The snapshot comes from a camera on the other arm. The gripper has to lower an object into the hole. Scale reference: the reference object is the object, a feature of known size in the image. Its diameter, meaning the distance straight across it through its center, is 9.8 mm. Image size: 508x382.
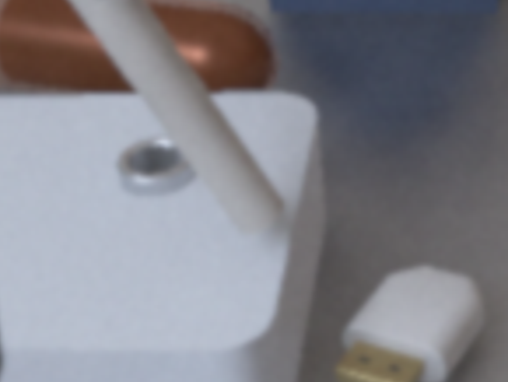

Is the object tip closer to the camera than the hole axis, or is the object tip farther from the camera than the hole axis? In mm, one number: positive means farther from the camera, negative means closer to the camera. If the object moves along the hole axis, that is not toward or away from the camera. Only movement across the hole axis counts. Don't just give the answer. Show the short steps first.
Tip at (260, 214), hole at (155, 157)
Gap along the axis ≈ 3.3 mm
Pushed straight in, it lands at (262, 229)
Its miss has a component of 86.8 px closer to the camera
Scale that way ≈ 2.96 px/mm
Offset = 86.8 / 2.96 = 29.3 mm
Answer: -29.3
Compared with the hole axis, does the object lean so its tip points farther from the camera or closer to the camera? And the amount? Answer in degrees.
0 deg
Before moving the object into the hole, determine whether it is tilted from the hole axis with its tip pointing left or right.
Right
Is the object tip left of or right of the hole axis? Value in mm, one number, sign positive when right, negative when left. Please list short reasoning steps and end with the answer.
Tip at (260, 214), hole at (155, 157)
Gap along the axis ≈ 3.3 mm
Pushed straight in, it lands at (262, 229)
Its miss has a component of 95.9 px right
Scale that way ≈ 5.34 px/mm
Offset = 95.9 / 5.34 = 18.0 mm
Answer: +18.0
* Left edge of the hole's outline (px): (127, 161)
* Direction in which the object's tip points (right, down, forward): [0.47, 0.73, 0.50]
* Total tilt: 24 deg
